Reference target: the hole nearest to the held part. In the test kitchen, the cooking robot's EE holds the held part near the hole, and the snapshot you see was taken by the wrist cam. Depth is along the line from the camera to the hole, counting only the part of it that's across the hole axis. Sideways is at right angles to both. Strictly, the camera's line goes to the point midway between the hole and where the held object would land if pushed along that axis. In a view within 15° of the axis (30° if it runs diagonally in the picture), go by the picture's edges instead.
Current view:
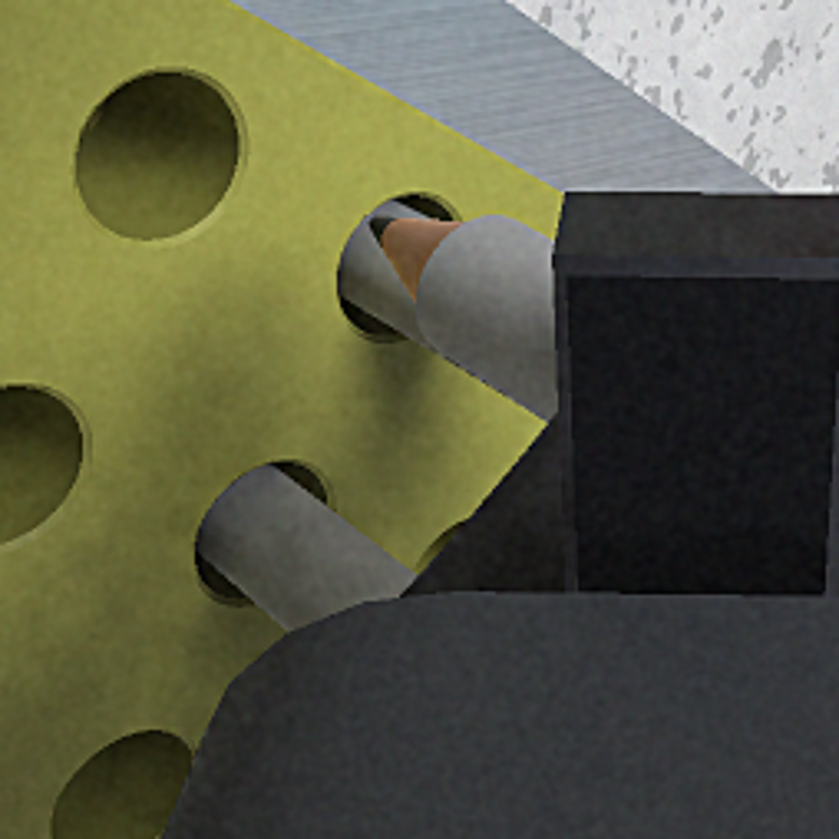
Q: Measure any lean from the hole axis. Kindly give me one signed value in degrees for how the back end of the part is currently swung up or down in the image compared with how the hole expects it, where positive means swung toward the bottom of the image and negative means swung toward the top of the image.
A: +2°
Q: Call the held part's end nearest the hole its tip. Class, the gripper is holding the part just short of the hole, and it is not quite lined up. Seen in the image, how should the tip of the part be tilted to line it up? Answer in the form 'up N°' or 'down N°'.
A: down 2°
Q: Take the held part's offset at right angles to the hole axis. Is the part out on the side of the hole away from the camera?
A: Yes
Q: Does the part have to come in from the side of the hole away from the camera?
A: Yes
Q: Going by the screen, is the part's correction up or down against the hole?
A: The correction is down on the screen.
